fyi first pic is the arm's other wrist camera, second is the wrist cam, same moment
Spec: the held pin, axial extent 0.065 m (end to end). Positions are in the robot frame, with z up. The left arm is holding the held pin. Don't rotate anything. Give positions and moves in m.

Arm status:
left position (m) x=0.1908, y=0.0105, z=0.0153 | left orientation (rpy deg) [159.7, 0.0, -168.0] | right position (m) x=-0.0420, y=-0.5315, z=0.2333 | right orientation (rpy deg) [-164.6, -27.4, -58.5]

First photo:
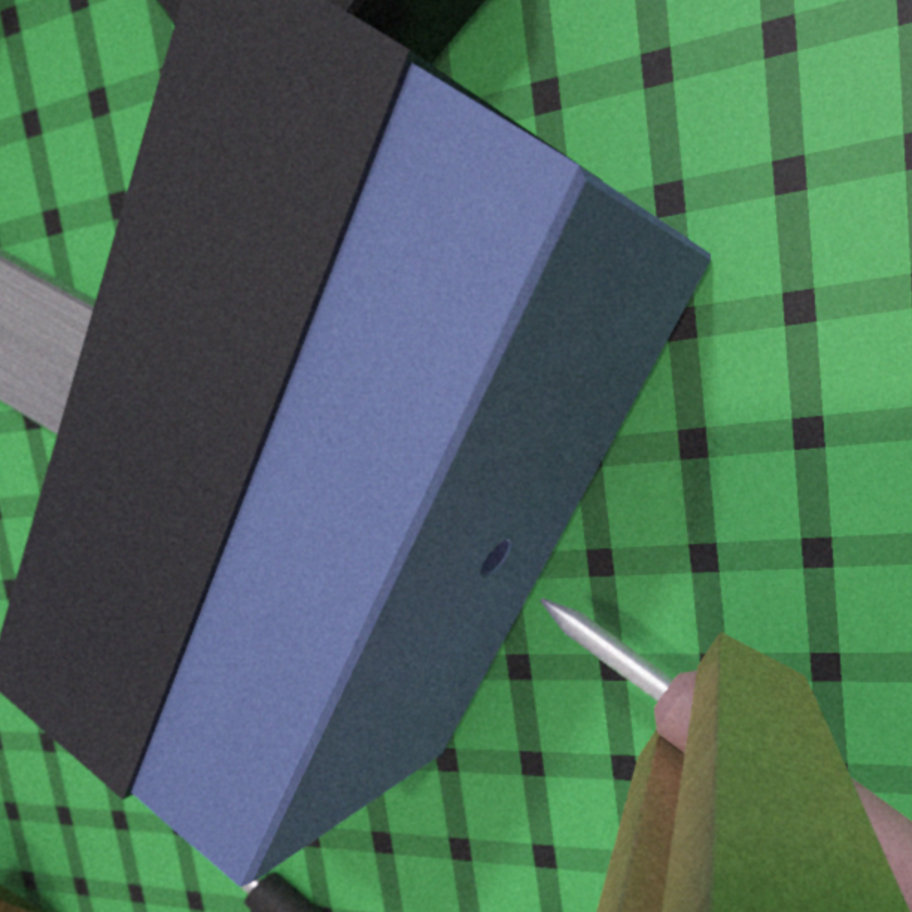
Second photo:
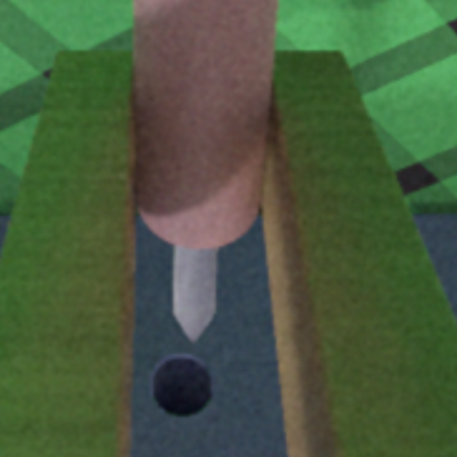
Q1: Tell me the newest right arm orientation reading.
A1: [-164.6, -27.4, -58.5]
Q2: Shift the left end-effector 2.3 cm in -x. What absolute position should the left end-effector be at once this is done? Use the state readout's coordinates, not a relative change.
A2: x=0.1678, y=0.0105, z=0.0153
